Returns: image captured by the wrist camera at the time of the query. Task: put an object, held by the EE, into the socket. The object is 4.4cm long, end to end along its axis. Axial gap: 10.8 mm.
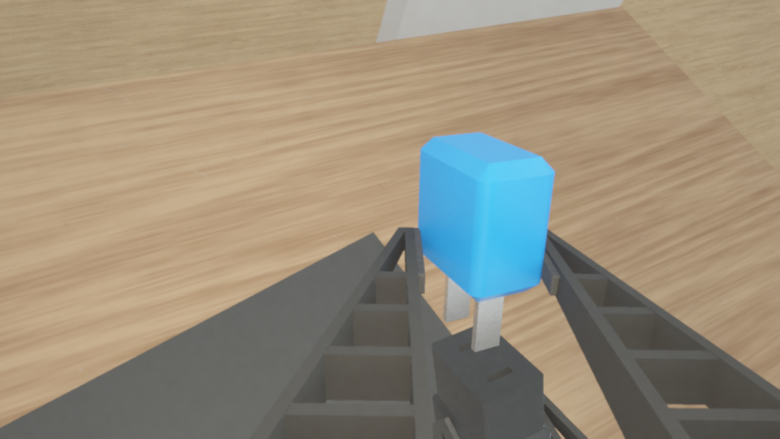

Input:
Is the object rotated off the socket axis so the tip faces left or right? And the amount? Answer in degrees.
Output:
left, 8 deg
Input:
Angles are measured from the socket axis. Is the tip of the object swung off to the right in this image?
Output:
No.
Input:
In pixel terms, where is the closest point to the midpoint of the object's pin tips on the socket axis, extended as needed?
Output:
(481, 323)
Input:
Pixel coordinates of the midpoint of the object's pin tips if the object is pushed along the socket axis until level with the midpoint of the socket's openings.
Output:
(472, 369)
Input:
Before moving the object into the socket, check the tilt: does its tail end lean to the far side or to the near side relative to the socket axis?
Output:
far side
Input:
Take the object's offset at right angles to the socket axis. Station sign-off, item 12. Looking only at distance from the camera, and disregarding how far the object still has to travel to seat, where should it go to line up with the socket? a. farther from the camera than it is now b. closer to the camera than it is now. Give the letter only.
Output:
a
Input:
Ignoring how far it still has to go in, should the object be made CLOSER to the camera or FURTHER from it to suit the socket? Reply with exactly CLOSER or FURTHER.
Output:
FURTHER
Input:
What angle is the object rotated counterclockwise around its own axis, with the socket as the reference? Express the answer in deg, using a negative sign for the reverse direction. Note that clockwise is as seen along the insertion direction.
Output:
0
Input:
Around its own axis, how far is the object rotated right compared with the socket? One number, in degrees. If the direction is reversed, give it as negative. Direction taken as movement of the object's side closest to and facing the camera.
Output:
0
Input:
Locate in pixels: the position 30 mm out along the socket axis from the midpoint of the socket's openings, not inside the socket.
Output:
(476, 252)
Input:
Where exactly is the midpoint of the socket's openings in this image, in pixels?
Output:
(484, 359)
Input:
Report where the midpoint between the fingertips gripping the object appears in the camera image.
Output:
(472, 236)
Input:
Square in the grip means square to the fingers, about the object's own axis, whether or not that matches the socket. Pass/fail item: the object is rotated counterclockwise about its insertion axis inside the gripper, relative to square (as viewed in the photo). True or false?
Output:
True
